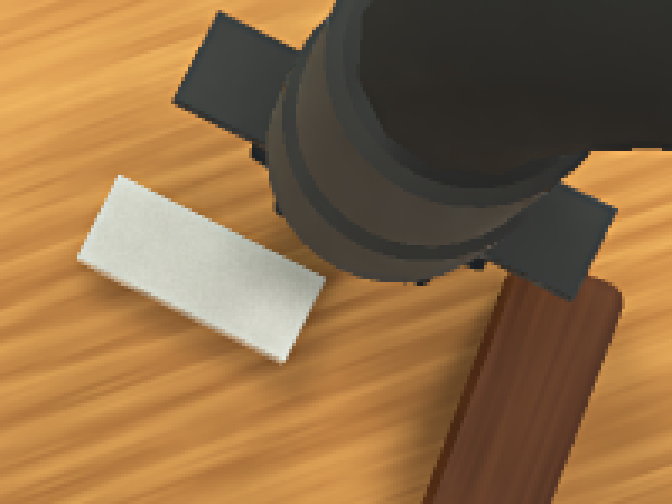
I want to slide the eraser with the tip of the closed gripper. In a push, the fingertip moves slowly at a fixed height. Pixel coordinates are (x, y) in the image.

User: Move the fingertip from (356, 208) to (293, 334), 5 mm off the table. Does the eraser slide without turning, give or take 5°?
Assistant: No.
